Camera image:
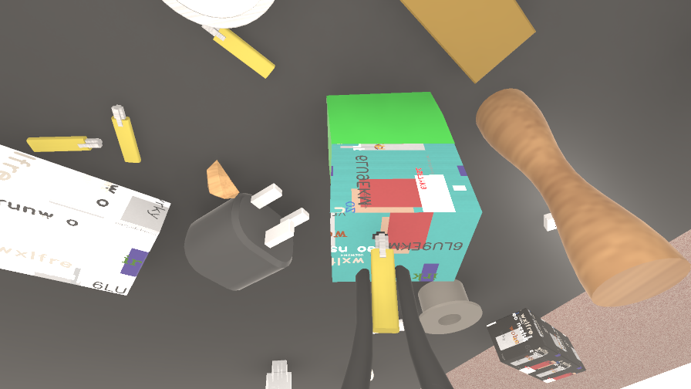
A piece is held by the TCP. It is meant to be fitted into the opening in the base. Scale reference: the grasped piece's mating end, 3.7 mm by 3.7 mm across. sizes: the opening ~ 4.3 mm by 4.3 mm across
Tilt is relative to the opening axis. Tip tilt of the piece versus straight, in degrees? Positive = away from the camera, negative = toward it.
-3°
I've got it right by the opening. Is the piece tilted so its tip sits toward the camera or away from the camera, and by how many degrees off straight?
Tip toward the camera, 3°
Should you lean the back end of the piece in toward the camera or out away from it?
toward
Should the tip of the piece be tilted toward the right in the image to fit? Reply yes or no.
no
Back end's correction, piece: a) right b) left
a
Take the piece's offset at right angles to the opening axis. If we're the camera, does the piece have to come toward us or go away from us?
away from us
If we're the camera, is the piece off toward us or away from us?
toward us
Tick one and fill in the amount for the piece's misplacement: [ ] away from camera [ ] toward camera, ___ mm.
Toward camera, 2.5 mm
